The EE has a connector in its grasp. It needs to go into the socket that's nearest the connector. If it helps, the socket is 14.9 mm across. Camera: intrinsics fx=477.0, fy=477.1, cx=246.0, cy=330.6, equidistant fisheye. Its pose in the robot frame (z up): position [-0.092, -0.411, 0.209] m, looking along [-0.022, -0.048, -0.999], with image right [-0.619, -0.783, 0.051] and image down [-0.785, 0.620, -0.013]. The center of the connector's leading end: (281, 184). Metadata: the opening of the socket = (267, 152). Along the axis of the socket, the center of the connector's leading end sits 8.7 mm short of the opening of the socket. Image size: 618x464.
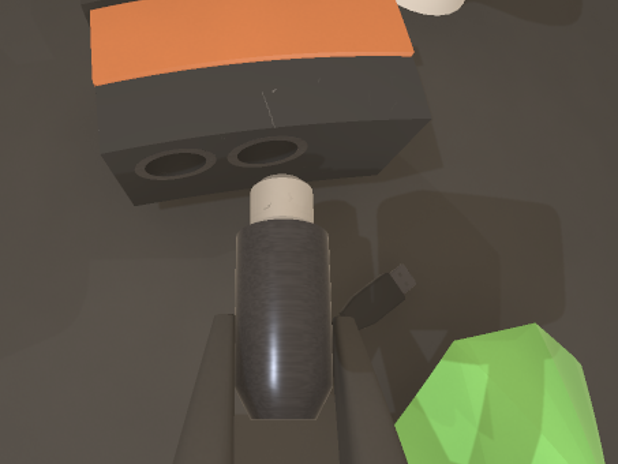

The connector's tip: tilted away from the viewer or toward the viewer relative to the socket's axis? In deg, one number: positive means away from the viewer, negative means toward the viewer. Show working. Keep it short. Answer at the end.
If it were straight, the connector would be seen about 73° from end-on
It's seen about 61° from end-on
Its tail end leans 73 - 61 = 12° toward the viewer, so its tip points away from the viewer
Final answer: +12
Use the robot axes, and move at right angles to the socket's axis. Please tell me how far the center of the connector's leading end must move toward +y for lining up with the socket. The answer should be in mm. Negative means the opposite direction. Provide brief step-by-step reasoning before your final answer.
Move to the right ≈ -1.9 mm, along [-0.48, -0.86, 0.17]
Move away from the viewer ≈ -0.4 mm, along [-0.08, -0.15, -0.99]
y: -1.9 × -0.86 + -0.4 × -0.15 = 1.7 mm
Final answer: +1.7
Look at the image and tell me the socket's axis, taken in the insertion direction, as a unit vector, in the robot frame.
[0.87, -0.49, 0.00]
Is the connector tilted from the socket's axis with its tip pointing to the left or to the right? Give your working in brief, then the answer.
Tip at (281, 184)
50 mm back along its center line: (283, 397)
If it were straight, that would be at (315, 393)
The difference has a component of 31.3 px to the left
At about 4.5 px/mm, that's 31.3 / 4.5 = 7.0 mm
Its tail end leans asin(7.0 / 50) = 8° that way, so its tip points to the right
Final answer: right
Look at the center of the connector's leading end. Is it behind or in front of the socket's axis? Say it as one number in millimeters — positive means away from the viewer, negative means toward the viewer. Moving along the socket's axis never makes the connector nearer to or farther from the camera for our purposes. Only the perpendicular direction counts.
+0.4
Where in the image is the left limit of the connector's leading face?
(260, 185)
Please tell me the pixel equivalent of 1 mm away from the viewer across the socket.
1.5
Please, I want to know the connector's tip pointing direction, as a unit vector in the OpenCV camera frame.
[0.01, -0.98, 0.20]
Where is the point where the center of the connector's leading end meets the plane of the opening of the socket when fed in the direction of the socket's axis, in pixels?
(275, 151)
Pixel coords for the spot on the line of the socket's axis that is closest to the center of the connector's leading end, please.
(273, 185)
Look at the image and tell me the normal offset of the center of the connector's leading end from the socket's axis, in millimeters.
1.9 mm
